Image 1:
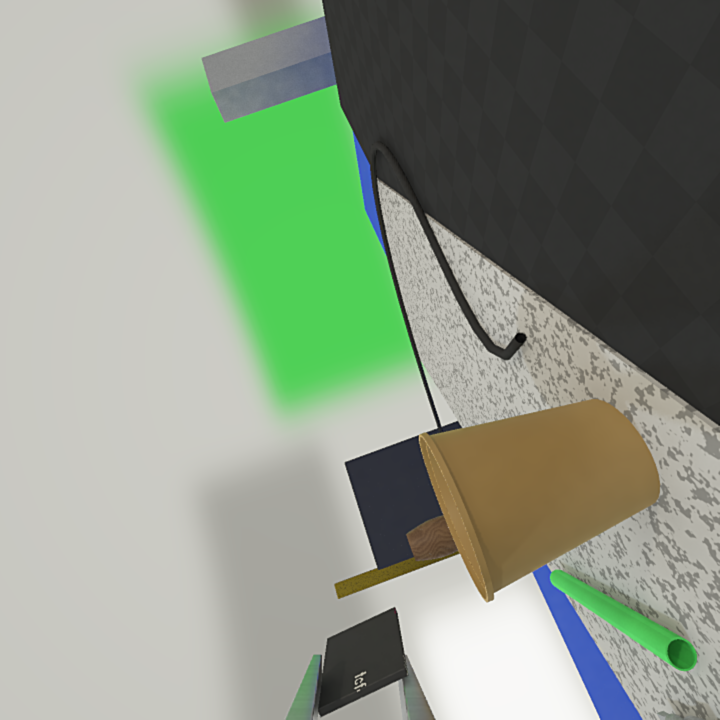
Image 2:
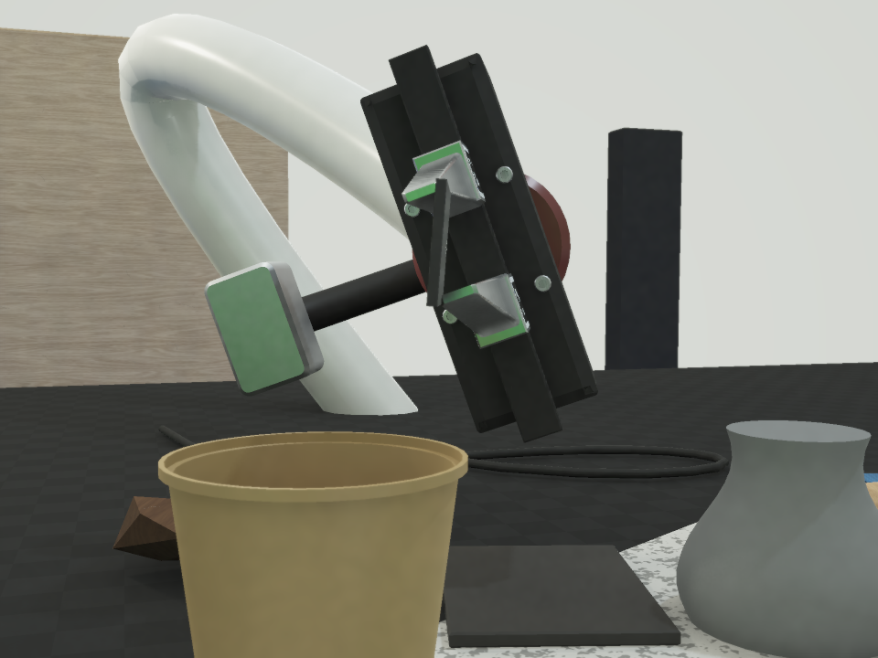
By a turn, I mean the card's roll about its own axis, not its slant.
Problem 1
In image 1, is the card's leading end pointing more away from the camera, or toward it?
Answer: Away

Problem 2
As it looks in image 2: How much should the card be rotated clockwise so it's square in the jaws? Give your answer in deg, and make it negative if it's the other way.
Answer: -24

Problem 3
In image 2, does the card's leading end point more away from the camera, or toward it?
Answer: Toward

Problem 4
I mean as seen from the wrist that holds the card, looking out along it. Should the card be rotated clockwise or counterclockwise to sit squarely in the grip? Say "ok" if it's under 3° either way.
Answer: Clockwise

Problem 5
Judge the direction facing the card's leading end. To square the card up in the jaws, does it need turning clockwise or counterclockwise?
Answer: Counterclockwise

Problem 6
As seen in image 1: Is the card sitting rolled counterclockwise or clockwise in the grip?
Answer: Counterclockwise
